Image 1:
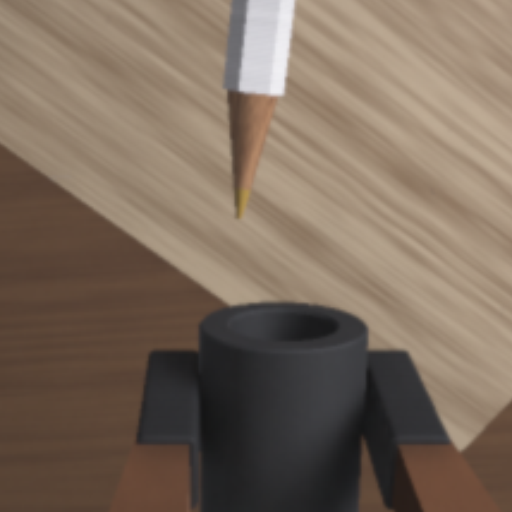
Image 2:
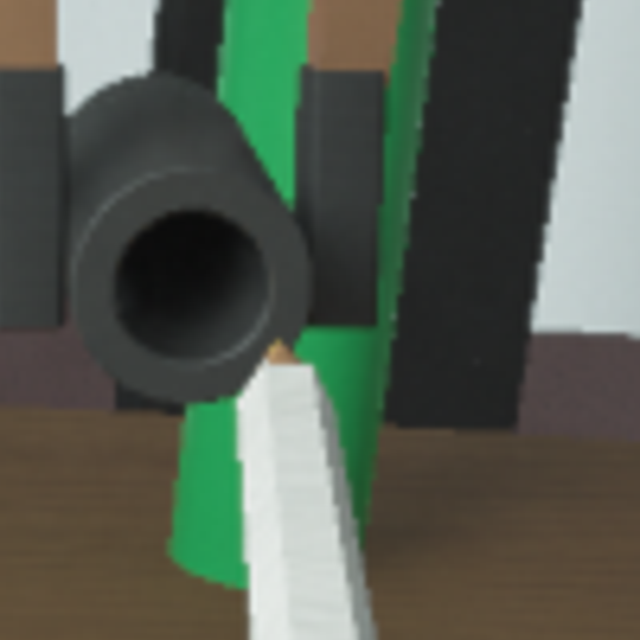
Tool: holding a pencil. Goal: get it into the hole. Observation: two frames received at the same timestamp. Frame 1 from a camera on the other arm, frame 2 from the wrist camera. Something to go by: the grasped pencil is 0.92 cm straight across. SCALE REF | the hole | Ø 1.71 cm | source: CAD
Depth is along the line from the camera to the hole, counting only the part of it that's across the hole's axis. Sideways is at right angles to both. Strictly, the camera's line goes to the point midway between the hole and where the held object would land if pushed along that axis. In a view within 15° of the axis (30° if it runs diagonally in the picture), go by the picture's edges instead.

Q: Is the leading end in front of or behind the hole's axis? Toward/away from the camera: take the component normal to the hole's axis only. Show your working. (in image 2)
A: Image 2: leading end at (278, 345), hole at (193, 288)
Image 1: leading end at (238, 218), hole at (283, 323)
Let g be the gap along the axis, d the offset away from image 2's camera, and s the offset to the right in image 2
s ≈ 6.0 mm
In image 2 it looks 8.7 mm out along the axis: 0.29 g + 0.96 d - 0.04 s = 8.7
In image 1 it looks 16.3 mm out along the axis: 0.96 g + 0.25 d - 0.14 s = 16.3
Solving: g = 16.7 mm, d = 4.3 mm
Answer: behind

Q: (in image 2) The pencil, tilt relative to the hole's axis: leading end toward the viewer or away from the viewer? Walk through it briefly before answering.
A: If it were straight, the pencil would be seen about 19° from end-on
It's seen about 17° from end-on
Its tail end leans 19 - 17 = 2° toward the viewer, so its leading end points away from the viewer
Answer: away

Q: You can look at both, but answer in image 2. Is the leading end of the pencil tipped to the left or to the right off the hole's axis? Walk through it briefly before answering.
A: Leading end at (278, 345)
50 mm back along its center line: (299, 515)
If it were straight, that would be at (358, 518)
The difference has a component of 53.7 px to the left
At about 11.85 px/mm, that's 53.7 / 11.85 = 4.5 mm
Its tail end leans asin(4.5 / 50) = 5° that way, so its leading end points to the right
Answer: right

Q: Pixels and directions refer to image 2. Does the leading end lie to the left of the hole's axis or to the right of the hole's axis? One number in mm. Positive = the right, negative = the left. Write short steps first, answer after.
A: Leading end at (278, 345), hole at (193, 288)
Gap along the axis ≈ 16.8 mm
Pushed straight in, it lands at (257, 301)
Its miss has a component of 54.7 px to the right
Scale that way ≈ 9.07 px/mm
Offset = 54.7 / 9.07 = 6.0 mm
Answer: 6.0
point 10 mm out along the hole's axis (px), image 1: (284, 262)
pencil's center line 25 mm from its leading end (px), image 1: (257, 52)
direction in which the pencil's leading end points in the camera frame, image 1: [-0.10, 0.95, 0.30]
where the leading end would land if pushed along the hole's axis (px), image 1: (237, 321)

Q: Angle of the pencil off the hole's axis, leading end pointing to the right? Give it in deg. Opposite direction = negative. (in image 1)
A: -6
